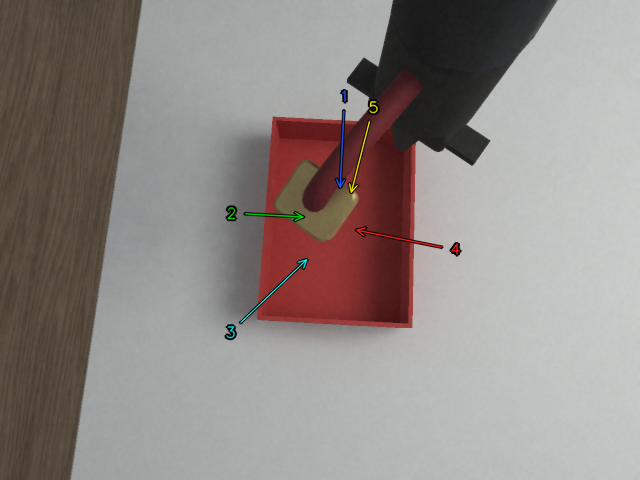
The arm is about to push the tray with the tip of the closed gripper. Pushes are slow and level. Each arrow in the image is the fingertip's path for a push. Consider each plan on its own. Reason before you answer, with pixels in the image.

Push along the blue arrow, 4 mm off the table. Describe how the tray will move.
Center of mass: (338, 225)
Path: (343, 110) to (340, 187)
Looking along the push, its line passes 1 mm left of the center of mass.
That leaves almost no lever to turn it.
Answer: It slides along with almost no turn.

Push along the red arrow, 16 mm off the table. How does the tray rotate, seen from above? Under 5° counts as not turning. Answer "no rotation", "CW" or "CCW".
Center of mass: (338, 225)
Path: (441, 247) to (357, 230)
Looking along the push, its line passes 1 mm left of the center of mass.
That leaves almost no lever to turn it.
Answer: no rotation
